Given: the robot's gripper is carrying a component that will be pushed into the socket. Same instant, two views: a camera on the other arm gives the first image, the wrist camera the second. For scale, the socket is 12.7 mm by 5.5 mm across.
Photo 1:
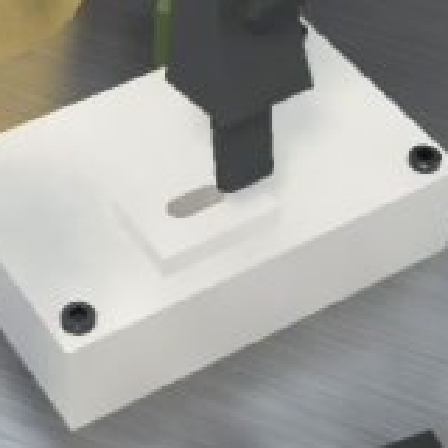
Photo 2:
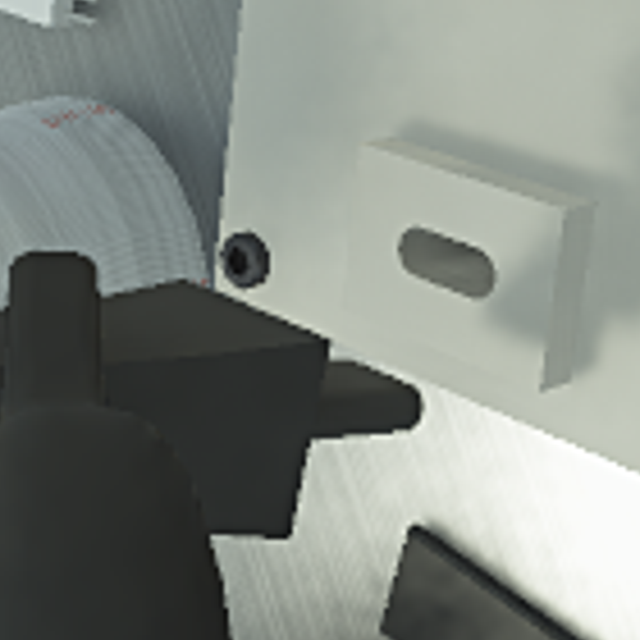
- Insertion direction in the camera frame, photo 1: [0.00, 0.68, 0.73]
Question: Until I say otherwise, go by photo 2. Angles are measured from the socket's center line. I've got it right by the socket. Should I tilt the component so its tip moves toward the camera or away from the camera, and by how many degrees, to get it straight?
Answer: Tip toward the camera, 4°
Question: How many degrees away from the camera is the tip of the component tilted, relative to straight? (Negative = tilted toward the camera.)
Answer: 4°
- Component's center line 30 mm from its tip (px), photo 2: [164, 409]
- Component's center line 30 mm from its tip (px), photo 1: [235, 38]
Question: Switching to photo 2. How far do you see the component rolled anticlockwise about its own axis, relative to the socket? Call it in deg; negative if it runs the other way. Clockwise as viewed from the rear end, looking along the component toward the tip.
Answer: 1
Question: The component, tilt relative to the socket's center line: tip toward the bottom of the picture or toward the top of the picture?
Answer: Down
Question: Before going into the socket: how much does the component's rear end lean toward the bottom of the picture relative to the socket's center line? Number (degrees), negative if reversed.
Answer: -8
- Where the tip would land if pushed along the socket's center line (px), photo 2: [461, 368]
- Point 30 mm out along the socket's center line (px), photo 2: [244, 312]
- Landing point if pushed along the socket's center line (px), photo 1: [242, 227]
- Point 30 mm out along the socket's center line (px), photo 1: [199, 83]
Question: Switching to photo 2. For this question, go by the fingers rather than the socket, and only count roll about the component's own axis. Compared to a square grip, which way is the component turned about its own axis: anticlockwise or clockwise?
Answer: Anticlockwise
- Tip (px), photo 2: [378, 394]
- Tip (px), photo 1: [245, 178]
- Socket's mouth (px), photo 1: [196, 201]
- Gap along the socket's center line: 13.2 mm
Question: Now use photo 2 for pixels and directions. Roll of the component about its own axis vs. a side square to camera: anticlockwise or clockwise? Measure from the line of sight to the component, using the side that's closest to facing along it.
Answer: Clockwise
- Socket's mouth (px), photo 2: [445, 262]
